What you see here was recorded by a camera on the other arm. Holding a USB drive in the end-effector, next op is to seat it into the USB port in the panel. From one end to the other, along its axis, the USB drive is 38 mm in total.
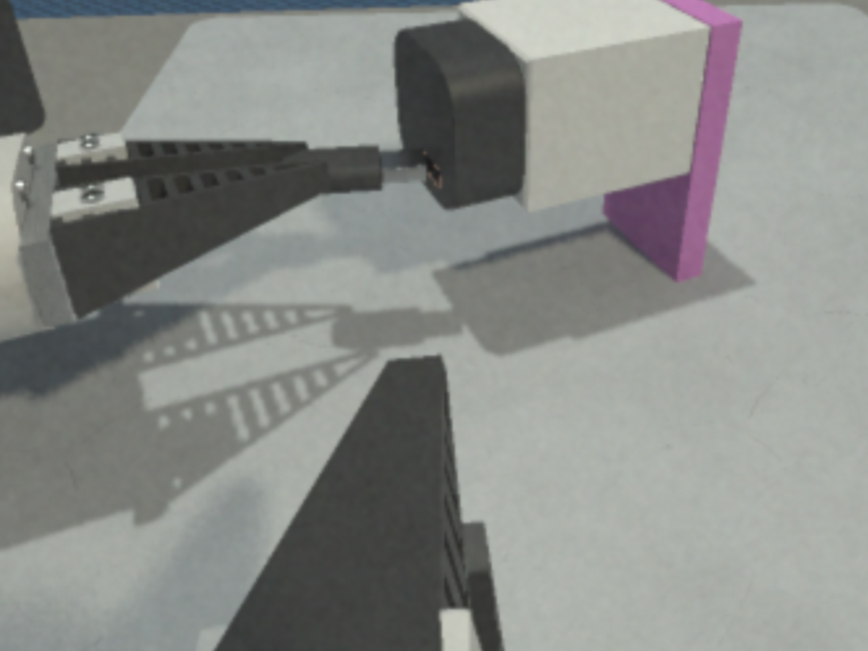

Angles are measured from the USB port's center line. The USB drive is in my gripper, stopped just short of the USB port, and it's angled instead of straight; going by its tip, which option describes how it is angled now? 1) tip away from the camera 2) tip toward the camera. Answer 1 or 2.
2
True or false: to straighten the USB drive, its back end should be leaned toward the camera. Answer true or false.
true
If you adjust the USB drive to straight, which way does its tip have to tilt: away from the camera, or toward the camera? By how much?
Away from the camera, 14.0 degrees
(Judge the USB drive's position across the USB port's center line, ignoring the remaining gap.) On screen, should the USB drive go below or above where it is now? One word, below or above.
below
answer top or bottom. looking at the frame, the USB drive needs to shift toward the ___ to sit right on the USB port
bottom
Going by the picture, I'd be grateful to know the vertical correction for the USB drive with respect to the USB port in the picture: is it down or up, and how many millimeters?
Down, 2 mm
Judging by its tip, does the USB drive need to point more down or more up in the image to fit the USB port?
up
